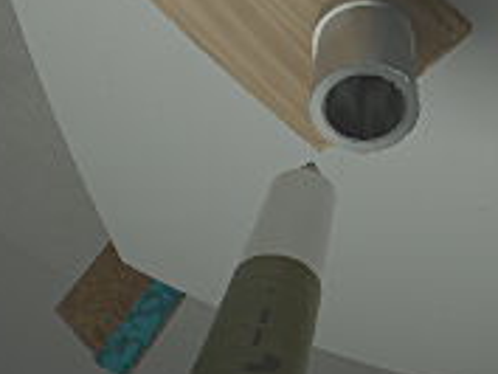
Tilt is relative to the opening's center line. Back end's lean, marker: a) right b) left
b

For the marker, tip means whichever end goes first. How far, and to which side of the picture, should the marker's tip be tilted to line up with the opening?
3° to the left

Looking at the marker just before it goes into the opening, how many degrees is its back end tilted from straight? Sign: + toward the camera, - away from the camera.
+11°

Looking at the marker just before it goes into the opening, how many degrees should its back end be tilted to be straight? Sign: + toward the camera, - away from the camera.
-11°

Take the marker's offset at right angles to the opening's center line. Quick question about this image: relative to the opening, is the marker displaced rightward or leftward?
It's displaced leftward.

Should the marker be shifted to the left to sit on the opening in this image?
No
